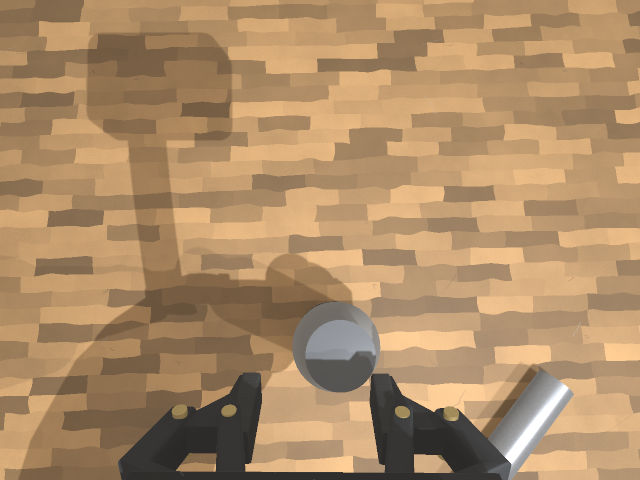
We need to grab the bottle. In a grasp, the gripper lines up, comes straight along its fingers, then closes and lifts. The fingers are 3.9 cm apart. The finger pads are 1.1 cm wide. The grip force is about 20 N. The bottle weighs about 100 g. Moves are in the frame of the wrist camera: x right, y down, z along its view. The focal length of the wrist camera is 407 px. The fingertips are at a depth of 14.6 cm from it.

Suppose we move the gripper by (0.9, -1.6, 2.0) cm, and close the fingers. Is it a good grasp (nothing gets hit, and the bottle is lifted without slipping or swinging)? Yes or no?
Yes

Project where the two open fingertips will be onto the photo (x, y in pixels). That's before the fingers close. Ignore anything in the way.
(289, 331) and (385, 331)

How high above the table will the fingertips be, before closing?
11.5 cm

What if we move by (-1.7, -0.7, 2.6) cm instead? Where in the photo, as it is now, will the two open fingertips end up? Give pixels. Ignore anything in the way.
(230, 349) and (322, 349)

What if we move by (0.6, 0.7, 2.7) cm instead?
(285, 381) and (377, 382)

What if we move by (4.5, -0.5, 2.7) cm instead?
(376, 353) and (468, 354)

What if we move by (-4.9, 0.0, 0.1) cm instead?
(127, 386) and (235, 387)

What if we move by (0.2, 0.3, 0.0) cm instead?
(268, 395) and (376, 396)

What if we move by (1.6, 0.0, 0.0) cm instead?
(307, 387) and (415, 388)

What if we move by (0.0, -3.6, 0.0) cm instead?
(261, 285) and (370, 286)

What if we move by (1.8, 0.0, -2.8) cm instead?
(310, 421) and (443, 422)
